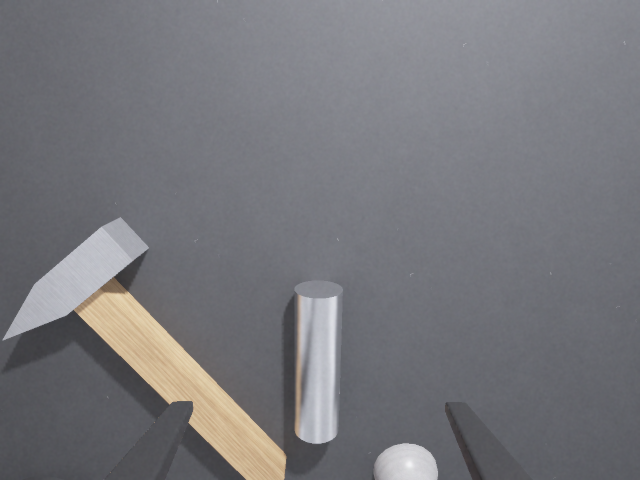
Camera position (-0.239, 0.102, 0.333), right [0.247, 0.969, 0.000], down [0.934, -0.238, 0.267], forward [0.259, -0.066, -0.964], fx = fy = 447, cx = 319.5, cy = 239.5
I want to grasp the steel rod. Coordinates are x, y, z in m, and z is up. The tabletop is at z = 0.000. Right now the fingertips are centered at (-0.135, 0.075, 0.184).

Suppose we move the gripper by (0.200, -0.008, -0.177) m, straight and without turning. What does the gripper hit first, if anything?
The dome

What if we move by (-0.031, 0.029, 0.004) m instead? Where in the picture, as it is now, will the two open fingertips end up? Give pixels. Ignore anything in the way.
(239, 321) and (512, 322)

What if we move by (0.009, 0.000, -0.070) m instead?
(233, 338) and (413, 339)

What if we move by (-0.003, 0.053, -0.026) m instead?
(323, 335) and (548, 336)

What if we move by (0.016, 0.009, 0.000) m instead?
(228, 436) and (474, 437)
